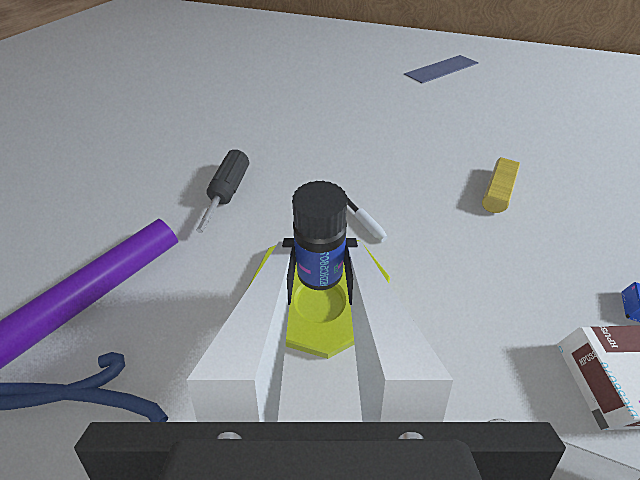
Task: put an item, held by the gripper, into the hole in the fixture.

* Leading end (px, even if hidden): x=320, y=273
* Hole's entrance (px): x=320, y=299
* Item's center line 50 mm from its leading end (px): x=319, y=198
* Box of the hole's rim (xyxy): [296, 279, 343, 320]
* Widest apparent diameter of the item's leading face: 37 px
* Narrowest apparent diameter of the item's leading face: 30 px
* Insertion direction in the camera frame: [0.00, 0.65, 0.76]
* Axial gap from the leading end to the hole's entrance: 27.2 mm
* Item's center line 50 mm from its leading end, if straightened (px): x=320, y=198
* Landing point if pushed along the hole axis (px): x=320, y=300

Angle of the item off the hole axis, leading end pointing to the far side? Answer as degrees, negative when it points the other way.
0

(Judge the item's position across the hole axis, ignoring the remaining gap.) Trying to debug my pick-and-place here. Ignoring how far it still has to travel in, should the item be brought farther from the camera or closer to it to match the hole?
Farther

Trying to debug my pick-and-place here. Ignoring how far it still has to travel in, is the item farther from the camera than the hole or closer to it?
Closer
